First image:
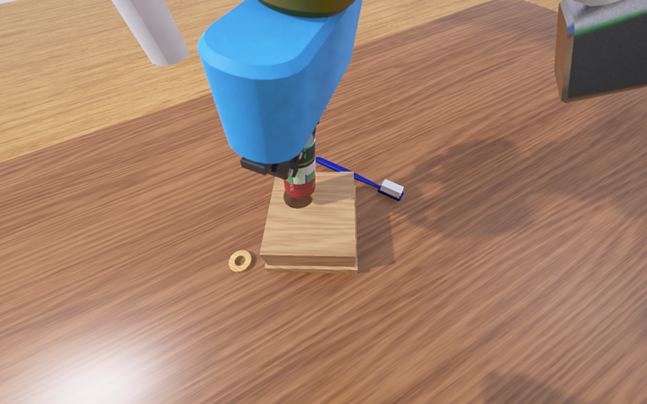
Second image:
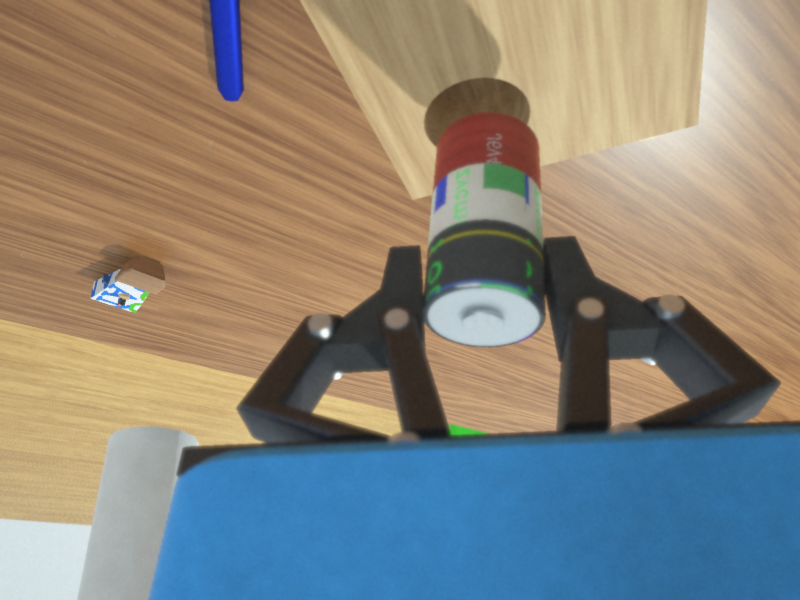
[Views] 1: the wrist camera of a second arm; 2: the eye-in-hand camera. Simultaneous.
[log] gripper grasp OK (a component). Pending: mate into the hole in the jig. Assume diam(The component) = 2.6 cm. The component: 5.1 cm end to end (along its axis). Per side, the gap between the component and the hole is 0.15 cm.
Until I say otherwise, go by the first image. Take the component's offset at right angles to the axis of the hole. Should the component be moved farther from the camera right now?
Yes
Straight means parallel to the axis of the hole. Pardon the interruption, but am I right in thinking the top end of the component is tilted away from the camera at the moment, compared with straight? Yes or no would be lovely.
Yes
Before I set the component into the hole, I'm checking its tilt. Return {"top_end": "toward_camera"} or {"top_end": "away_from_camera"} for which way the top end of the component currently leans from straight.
{"top_end": "away_from_camera"}
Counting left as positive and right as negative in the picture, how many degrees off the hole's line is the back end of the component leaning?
-7°
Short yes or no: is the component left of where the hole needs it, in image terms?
No
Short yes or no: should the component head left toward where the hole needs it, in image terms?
Yes
